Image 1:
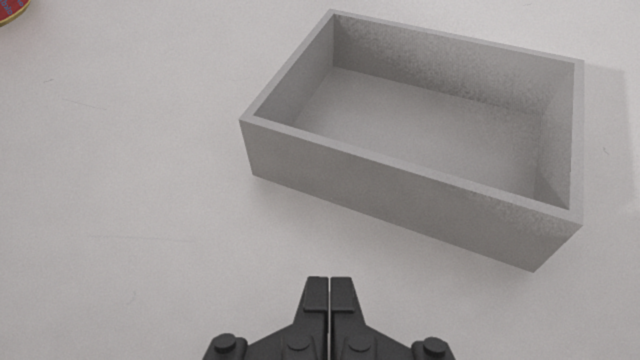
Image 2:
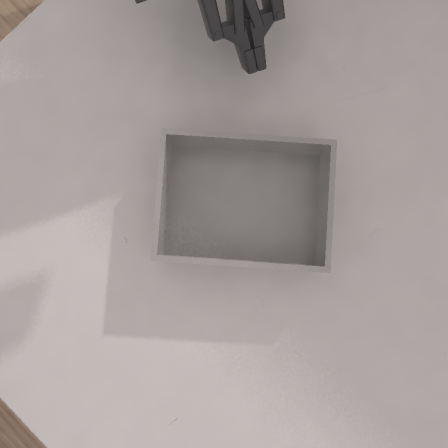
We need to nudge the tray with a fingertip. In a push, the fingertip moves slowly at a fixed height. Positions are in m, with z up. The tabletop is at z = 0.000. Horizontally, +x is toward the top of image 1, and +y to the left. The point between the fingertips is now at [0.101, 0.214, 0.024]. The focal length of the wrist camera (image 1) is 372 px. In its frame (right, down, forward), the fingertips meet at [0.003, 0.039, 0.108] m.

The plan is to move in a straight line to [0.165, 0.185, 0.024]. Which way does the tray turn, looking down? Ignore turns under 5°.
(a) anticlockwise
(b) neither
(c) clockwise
b
